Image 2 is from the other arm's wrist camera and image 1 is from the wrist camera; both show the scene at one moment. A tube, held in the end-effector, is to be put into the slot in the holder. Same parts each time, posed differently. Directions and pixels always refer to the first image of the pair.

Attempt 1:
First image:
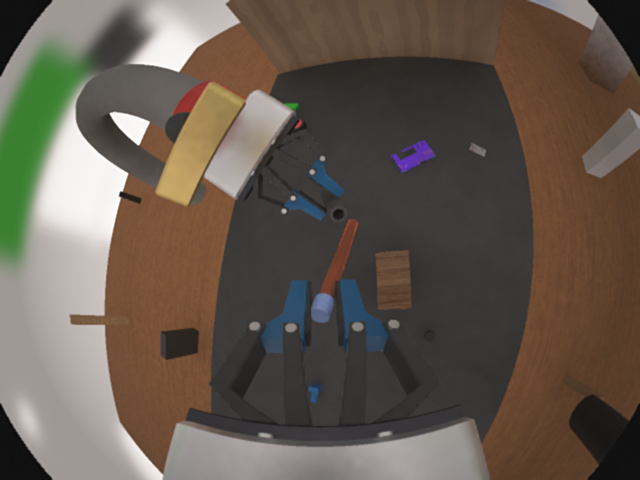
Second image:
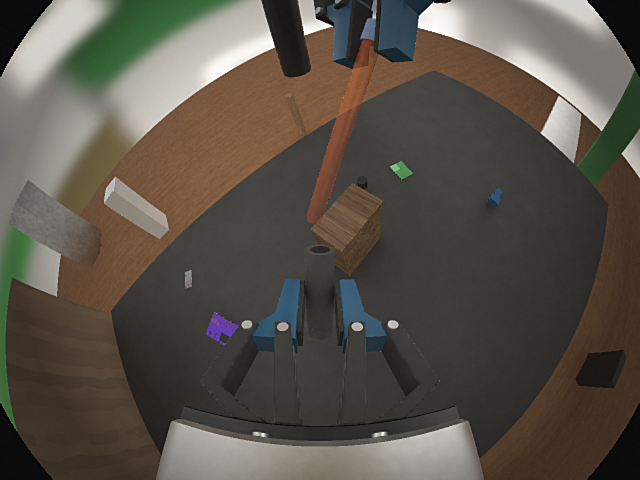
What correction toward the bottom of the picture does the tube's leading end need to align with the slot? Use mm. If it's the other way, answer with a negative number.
-3
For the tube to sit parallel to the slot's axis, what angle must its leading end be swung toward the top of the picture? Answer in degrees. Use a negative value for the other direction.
-1
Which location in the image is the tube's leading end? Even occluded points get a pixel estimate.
(352, 222)
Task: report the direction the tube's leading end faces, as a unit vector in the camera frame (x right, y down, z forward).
[0.28, -0.49, 0.83]
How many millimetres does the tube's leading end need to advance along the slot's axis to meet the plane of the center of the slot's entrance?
13 mm

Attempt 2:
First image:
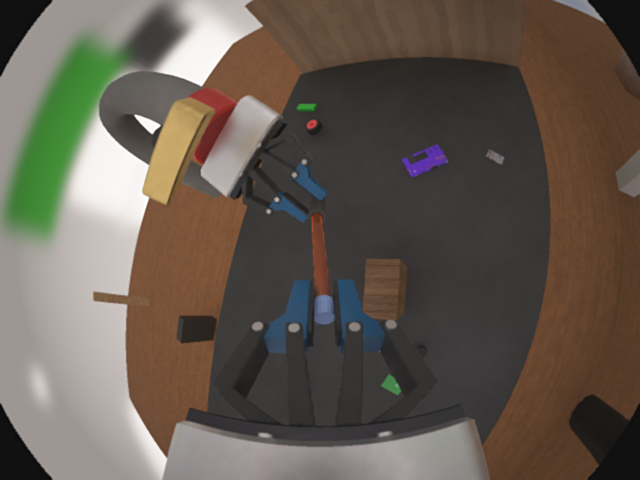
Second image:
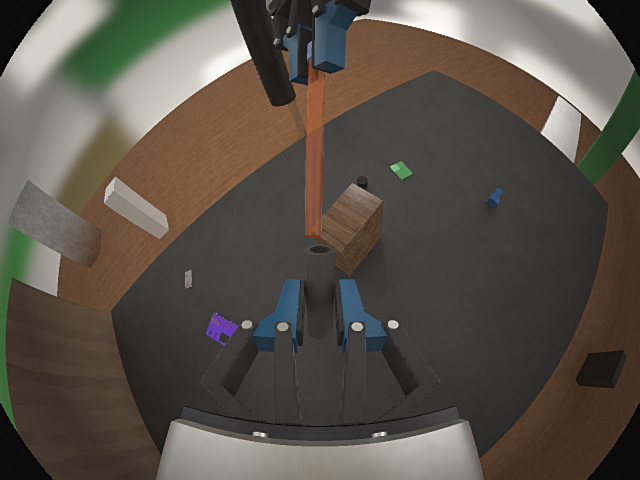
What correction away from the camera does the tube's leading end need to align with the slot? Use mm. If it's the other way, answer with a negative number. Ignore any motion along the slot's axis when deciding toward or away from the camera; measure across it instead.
4
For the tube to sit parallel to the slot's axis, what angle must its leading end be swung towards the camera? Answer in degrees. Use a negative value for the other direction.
-4
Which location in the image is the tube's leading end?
(316, 217)
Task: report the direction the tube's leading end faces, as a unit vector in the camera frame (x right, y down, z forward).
[-0.05, -0.55, 0.83]
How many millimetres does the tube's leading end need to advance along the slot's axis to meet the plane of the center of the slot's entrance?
8 mm

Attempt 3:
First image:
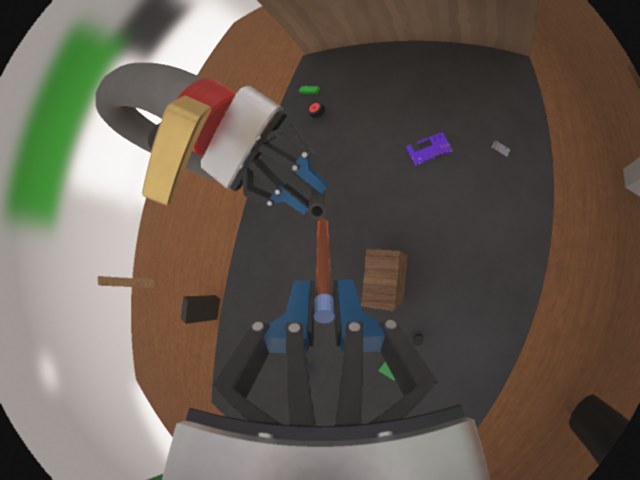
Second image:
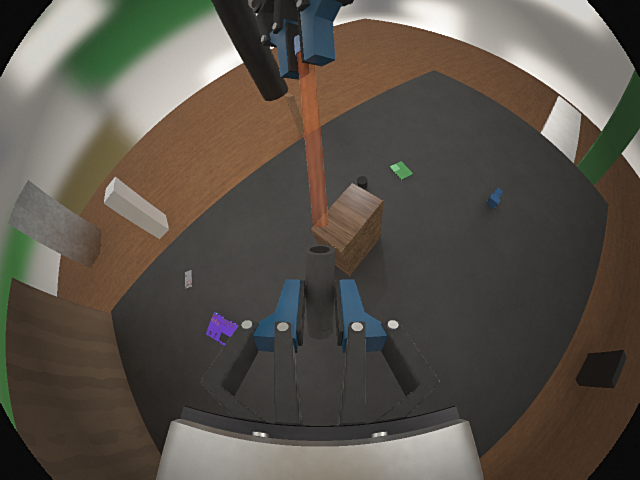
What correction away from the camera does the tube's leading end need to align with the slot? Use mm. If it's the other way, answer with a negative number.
-4
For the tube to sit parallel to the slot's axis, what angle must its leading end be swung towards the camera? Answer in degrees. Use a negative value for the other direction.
5
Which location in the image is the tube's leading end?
(322, 222)
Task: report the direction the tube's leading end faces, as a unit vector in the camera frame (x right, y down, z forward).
[0.00, -0.50, 0.86]
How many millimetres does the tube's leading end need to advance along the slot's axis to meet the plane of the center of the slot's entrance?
11 mm

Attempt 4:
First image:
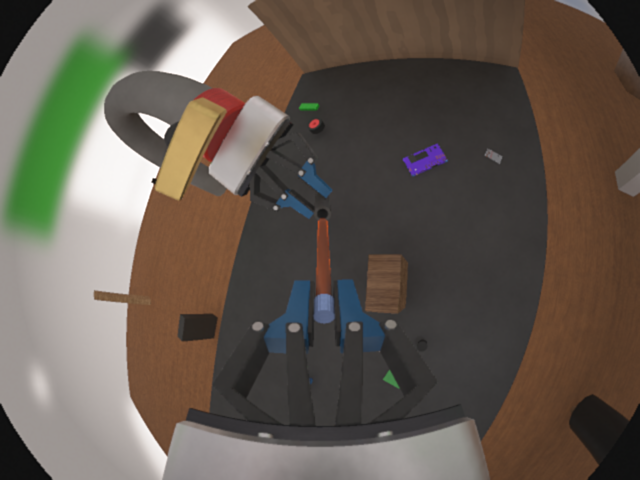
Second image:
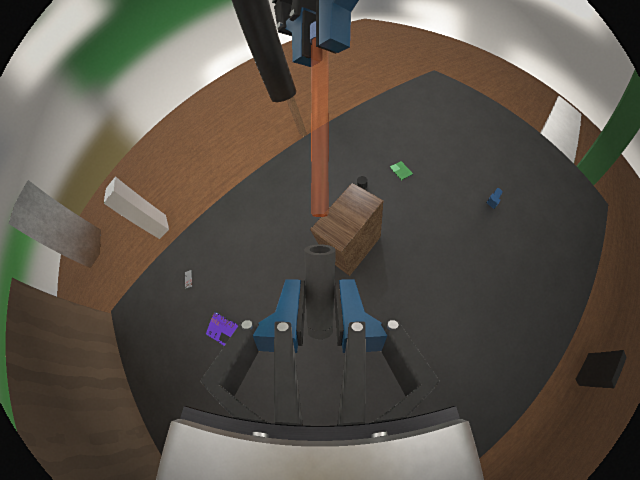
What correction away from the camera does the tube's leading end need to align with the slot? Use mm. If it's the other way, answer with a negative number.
0
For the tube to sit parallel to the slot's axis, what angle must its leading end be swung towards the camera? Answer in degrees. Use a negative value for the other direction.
0
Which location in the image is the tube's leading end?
(322, 222)
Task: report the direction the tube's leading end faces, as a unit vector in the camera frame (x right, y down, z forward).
[0.00, -0.50, 0.86]
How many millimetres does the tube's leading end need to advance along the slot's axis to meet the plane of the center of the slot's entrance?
17 mm

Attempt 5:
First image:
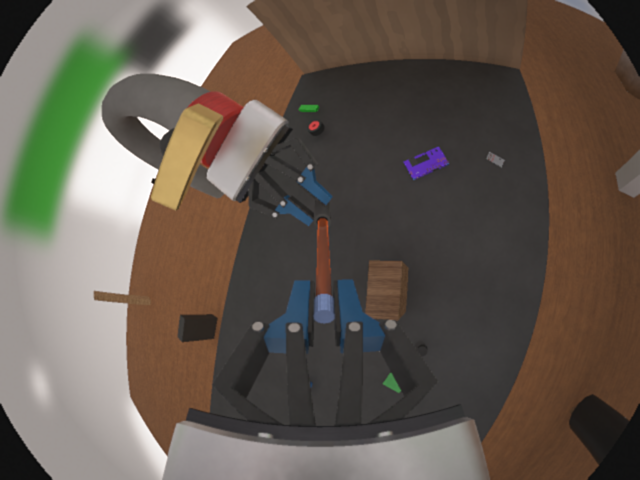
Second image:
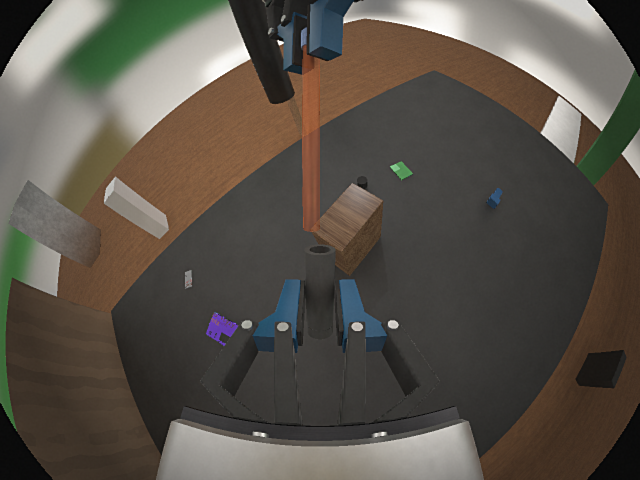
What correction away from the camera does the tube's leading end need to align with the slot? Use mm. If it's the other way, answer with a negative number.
5
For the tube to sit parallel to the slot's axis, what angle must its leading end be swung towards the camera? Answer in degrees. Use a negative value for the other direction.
0
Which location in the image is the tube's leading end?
(322, 222)
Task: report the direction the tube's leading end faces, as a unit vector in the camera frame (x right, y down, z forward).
[0.00, -0.50, 0.86]
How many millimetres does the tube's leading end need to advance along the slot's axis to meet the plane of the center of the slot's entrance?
11 mm

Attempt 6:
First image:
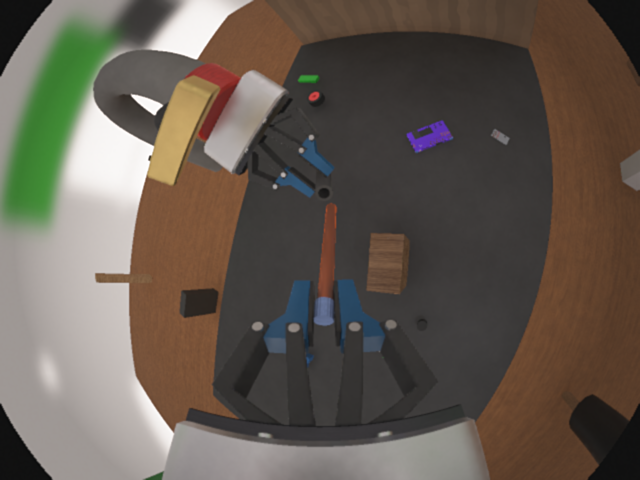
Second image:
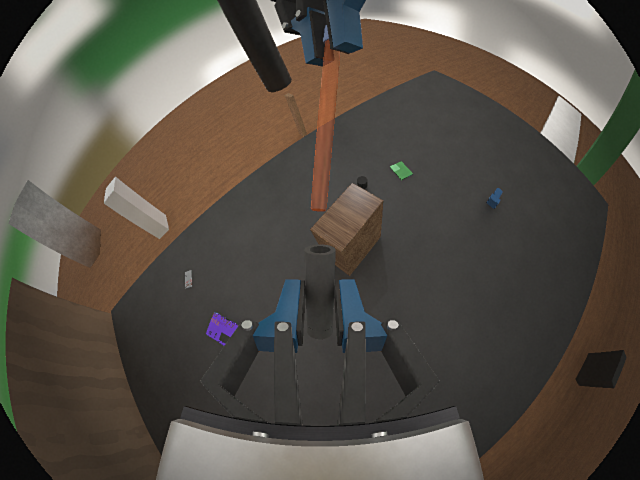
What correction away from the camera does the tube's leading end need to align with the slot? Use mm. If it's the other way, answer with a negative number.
-4
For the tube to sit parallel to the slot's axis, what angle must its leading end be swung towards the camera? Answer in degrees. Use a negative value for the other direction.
-2
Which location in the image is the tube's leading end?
(331, 207)
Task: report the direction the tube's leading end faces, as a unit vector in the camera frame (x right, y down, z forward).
[0.08, -0.64, 0.76]
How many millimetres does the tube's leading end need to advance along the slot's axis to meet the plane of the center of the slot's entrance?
19 mm
